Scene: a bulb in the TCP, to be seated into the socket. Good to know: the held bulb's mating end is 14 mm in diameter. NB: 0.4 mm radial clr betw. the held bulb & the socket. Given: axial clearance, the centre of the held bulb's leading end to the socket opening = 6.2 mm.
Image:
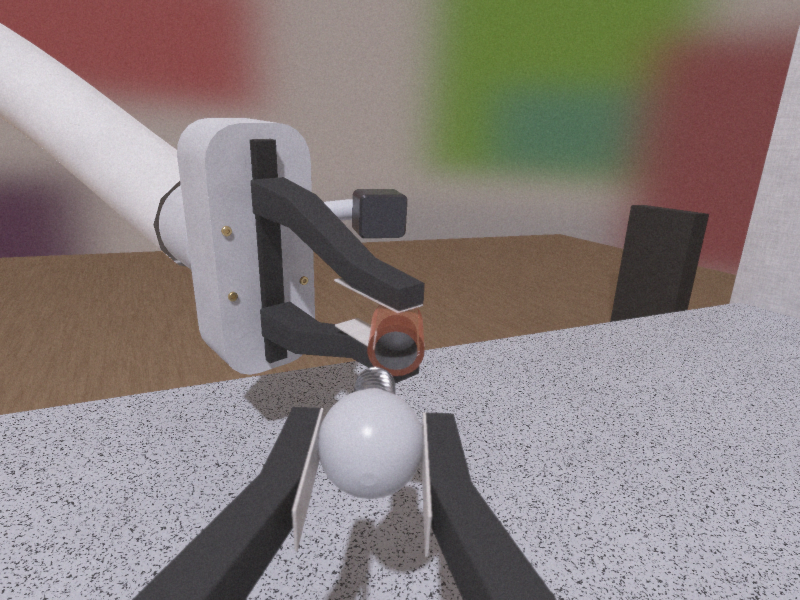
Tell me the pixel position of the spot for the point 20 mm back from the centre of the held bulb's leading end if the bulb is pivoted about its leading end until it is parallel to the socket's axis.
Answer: x=371, y=418

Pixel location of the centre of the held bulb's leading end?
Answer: x=375, y=383

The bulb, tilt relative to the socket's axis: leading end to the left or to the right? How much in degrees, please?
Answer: 1° left

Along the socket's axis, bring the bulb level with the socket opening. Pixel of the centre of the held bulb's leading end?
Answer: x=376, y=374

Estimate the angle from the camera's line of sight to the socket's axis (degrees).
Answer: 28

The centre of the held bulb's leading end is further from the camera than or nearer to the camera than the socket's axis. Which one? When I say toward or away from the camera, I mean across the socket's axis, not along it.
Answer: further

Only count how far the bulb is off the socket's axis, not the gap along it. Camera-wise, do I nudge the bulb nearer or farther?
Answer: nearer

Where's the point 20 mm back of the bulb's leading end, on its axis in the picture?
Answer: x=372, y=418

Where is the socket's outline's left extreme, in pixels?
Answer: x=374, y=349

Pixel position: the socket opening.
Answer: x=396, y=351

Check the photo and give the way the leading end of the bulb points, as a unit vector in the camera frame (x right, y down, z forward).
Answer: [-0.01, -0.39, 0.92]

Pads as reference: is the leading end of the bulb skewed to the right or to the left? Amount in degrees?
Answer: 1° left
